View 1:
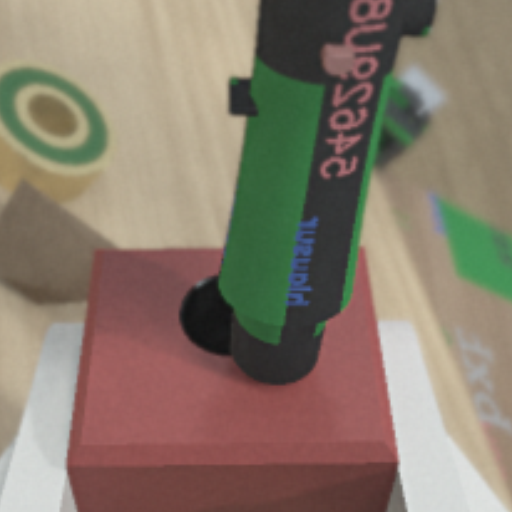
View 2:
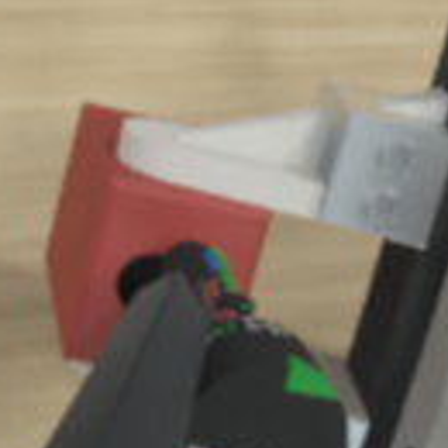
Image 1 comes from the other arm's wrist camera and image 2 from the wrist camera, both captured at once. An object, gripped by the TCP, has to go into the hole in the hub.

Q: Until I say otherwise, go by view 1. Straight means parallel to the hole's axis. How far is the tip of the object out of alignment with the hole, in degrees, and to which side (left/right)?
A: 4 degrees, left
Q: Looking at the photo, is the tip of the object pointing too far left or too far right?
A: It's pointing too far left.
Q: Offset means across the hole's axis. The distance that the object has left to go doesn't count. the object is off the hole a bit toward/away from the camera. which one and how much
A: toward, 4.6 mm
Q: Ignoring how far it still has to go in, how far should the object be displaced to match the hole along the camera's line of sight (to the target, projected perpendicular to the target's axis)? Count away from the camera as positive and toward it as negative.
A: +4.6 mm
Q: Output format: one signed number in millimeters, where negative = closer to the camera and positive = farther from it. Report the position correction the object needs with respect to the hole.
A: 4.6
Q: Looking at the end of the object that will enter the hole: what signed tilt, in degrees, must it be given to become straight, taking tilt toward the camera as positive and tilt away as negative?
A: -4°
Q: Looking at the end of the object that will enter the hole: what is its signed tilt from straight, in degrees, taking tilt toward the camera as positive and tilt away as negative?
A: 4°
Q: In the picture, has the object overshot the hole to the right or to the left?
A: It has overshot to the right.
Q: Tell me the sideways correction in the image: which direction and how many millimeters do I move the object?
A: Left, 4.2 mm
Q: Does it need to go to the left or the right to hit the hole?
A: left
